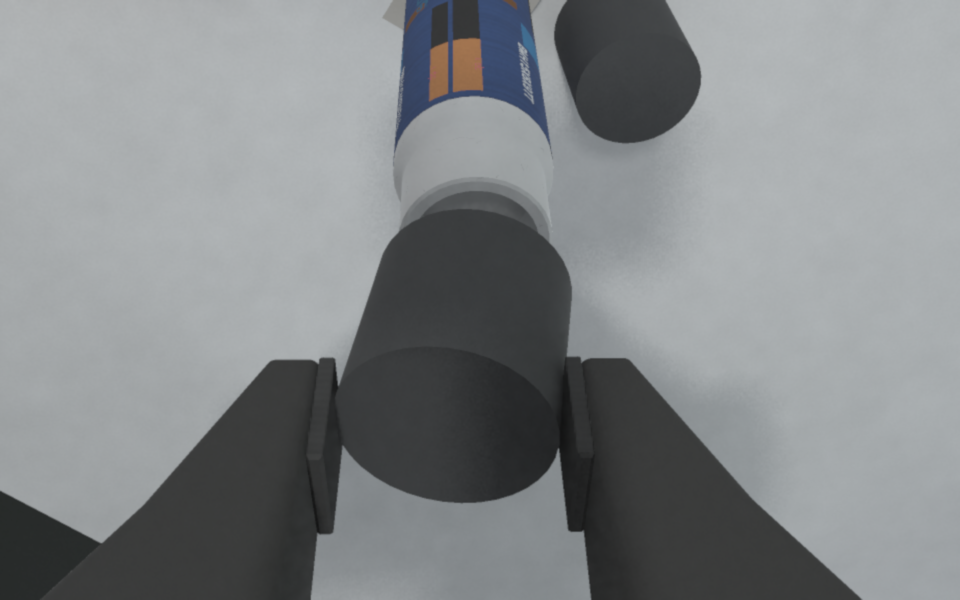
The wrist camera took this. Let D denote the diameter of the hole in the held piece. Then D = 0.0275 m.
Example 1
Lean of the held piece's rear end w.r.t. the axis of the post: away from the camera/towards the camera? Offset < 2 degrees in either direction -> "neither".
neither
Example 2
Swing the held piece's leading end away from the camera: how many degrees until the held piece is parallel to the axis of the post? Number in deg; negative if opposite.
-0.5
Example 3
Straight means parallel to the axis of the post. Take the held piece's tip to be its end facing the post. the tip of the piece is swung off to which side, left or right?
right
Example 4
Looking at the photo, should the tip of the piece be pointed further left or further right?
It should be pointed further left.
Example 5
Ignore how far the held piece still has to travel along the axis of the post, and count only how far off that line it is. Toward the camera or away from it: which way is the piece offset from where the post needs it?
Toward
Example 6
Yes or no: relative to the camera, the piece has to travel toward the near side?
No
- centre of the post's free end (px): x=475, y=243
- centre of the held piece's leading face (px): x=474, y=288
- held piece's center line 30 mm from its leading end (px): x=445, y=428
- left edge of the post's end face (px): x=401, y=245
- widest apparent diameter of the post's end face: 148 px
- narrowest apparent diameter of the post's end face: 117 px
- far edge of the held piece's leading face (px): x=476, y=358
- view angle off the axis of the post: 37.4 degrees
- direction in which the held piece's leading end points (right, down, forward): [0.13, -0.64, 0.75]
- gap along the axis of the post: 16.0 mm
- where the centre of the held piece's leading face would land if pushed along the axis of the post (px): x=472, y=227
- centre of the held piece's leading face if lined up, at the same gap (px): x=477, y=303
